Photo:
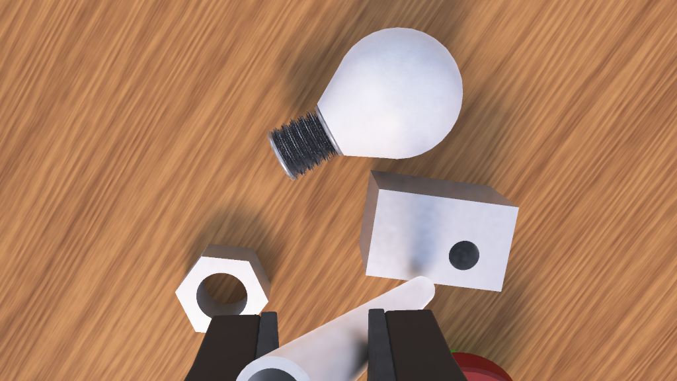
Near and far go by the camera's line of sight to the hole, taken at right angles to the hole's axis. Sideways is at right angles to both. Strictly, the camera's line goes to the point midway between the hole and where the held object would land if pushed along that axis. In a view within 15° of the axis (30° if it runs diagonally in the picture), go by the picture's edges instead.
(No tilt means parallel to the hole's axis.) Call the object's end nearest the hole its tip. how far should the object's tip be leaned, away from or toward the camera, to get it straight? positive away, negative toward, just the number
-23°
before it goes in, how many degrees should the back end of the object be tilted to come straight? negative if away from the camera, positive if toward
-23°
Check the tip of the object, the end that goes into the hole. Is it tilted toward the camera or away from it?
Away from it
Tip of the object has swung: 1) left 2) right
2
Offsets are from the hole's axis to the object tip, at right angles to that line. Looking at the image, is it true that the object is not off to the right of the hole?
Yes
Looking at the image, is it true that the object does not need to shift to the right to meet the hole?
No
